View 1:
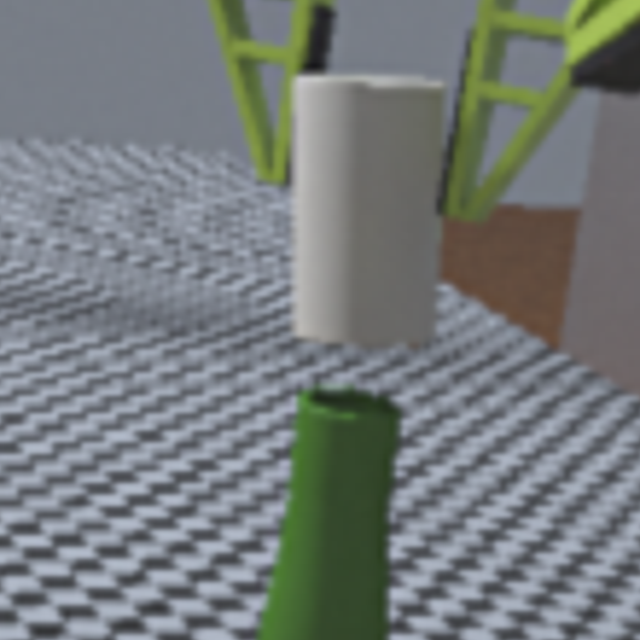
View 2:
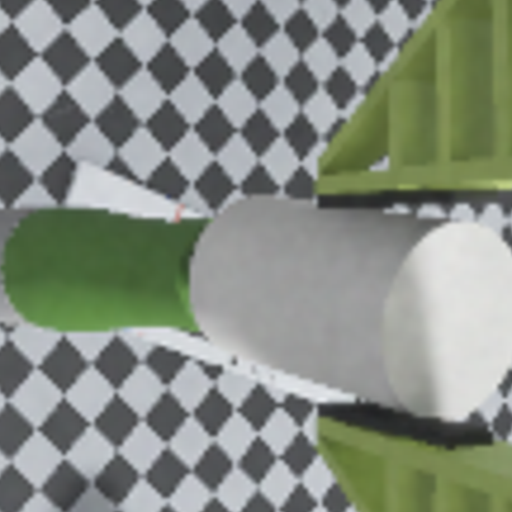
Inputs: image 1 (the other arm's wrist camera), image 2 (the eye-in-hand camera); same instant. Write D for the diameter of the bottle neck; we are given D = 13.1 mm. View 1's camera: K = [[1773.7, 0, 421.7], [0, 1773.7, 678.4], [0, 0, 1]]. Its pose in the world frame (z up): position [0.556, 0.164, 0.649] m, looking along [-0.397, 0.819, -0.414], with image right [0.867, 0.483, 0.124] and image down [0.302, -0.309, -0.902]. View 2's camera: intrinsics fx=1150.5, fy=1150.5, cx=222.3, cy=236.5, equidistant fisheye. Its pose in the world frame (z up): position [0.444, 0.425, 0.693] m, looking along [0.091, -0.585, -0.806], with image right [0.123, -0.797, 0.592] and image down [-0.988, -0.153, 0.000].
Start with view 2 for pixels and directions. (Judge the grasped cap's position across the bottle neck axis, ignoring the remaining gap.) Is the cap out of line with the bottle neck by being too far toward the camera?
Yes

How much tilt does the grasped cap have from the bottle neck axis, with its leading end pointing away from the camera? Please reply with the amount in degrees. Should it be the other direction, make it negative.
+2

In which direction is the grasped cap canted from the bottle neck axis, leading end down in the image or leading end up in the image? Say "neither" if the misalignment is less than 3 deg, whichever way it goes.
up
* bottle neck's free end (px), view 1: (350, 401)
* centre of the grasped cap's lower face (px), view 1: (365, 335)
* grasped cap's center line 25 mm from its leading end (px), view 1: (370, 120)
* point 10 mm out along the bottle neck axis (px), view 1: (359, 321)
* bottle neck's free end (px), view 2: (226, 276)
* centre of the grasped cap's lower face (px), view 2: (257, 276)
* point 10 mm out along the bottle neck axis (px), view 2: (282, 278)
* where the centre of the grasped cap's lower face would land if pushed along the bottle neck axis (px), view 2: (213, 274)
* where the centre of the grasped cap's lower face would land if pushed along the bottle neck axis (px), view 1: (357, 398)
